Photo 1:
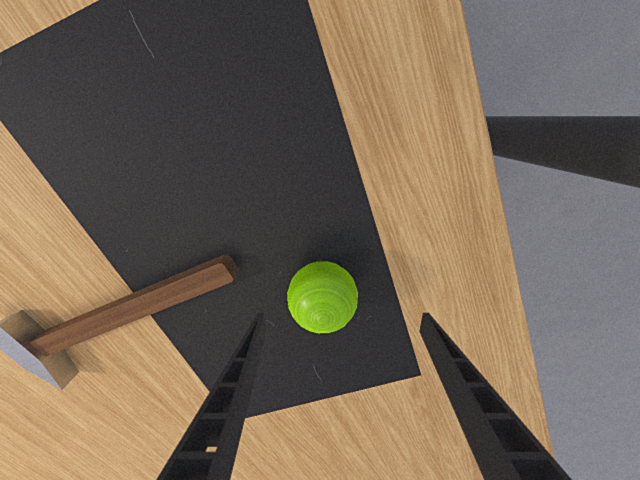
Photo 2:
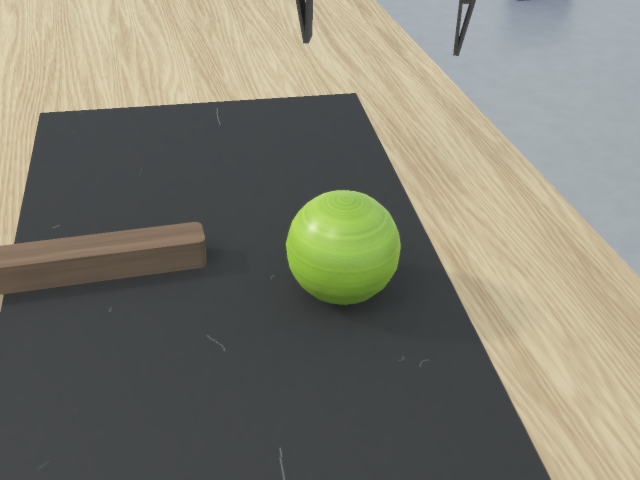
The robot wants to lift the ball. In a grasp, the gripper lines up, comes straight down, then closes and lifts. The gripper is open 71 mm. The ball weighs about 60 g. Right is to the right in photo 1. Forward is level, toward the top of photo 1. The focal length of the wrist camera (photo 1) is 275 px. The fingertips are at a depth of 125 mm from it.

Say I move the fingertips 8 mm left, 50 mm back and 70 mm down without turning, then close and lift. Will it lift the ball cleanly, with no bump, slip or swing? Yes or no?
No
